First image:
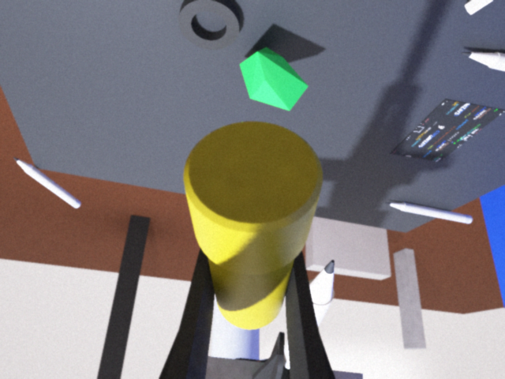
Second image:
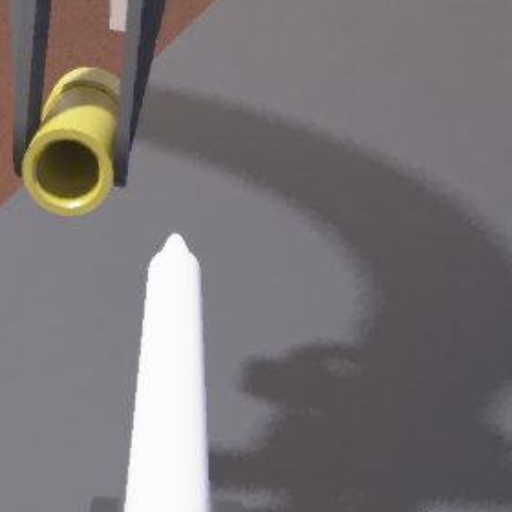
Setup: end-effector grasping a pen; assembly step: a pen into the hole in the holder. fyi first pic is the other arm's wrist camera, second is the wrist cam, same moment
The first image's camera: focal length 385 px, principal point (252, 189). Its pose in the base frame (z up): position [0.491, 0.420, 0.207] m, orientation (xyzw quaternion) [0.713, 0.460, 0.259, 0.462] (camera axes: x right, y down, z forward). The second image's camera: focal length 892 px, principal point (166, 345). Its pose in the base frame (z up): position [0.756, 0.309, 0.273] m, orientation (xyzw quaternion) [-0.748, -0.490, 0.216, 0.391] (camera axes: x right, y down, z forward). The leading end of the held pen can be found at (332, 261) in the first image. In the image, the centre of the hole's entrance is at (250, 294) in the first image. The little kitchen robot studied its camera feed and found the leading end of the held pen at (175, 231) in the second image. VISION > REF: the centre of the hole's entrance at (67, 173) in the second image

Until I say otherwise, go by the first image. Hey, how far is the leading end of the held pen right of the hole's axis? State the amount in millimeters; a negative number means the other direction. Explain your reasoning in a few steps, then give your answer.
Leading end at (332, 261), hole at (250, 294)
Gap along the axis ≈ 0.2 mm
Pushed straight in, it lands at (332, 261)
Its miss has a component of 71.7 px right
Scale that way ≈ 3.46 px/mm
Offset = 71.7 / 3.46 = 20.7 mm
Final answer: 20.7

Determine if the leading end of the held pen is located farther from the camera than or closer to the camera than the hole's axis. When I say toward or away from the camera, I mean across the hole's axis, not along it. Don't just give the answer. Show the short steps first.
The first image: leading end at (332, 261), hole at (250, 294)
The second image: leading end at (175, 231), hole at (67, 173)
Let g be the gap along the axis, d the offset away from the first image's camera, and s the offset to the right in the first image
s ≈ 20.7 mm
In the first image it looks -10.2 mm out along the axis: 0.33 g - 0.91 d + 0.26 s = -10.2
In the second image it looks 3.1 mm out along the axis: 0.32 g + 0.79 d - 0.52 s = 3.1
Solving: g = 0.6 mm, d = 17.3 mm
Final answer: farther

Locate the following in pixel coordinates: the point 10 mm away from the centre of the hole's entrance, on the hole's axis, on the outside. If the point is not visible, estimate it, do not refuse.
(249, 305)

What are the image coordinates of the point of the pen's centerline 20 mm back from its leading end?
(321, 286)

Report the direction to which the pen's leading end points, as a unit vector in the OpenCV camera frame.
[0.02, -0.59, -0.81]

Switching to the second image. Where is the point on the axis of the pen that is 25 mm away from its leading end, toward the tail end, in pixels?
(174, 274)

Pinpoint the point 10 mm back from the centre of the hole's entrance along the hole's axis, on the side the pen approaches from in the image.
(61, 187)

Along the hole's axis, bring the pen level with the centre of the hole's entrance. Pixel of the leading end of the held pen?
(175, 231)

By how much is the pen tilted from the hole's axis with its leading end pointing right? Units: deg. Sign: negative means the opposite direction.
1
